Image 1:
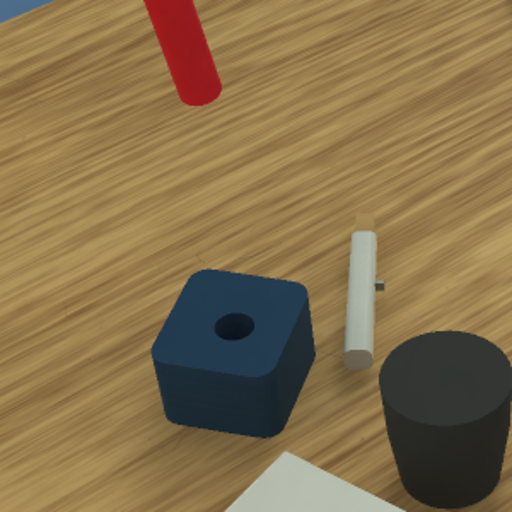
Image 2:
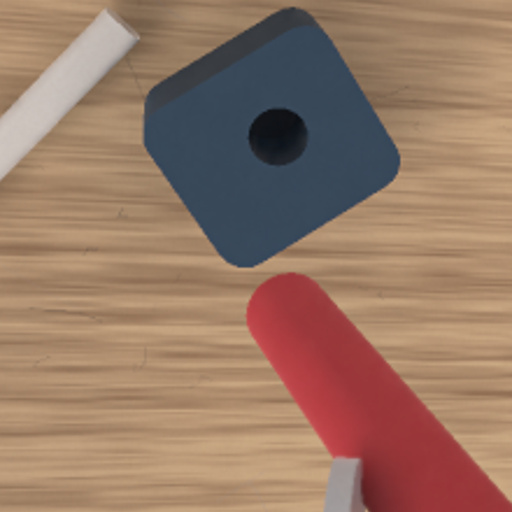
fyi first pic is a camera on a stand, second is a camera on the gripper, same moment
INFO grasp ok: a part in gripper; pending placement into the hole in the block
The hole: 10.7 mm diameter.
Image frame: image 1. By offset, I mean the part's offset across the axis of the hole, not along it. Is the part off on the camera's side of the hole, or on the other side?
the other side
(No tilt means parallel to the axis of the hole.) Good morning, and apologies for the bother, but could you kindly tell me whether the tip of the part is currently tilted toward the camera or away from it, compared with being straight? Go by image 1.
Away
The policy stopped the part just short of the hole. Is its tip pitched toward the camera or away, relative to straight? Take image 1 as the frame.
Its tip is pitched away from the camera.
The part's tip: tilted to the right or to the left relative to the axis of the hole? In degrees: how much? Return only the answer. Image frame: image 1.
7.8° right
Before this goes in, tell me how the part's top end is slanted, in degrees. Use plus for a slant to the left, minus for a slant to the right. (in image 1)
+7.8°
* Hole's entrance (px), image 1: (234, 326)
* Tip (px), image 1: (200, 90)
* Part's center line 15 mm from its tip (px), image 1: (183, 42)
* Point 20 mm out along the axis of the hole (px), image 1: (224, 270)
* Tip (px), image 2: (286, 312)
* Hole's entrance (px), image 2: (278, 137)
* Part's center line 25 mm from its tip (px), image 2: (348, 392)
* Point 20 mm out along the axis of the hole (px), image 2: (289, 166)
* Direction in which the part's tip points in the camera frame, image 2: [-0.39, -0.26, 0.88]
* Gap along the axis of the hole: 70.2 mm
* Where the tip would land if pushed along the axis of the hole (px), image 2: (249, 166)
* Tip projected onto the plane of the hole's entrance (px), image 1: (237, 307)
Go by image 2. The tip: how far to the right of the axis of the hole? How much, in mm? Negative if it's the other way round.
-6.5
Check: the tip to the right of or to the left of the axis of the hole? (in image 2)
Left
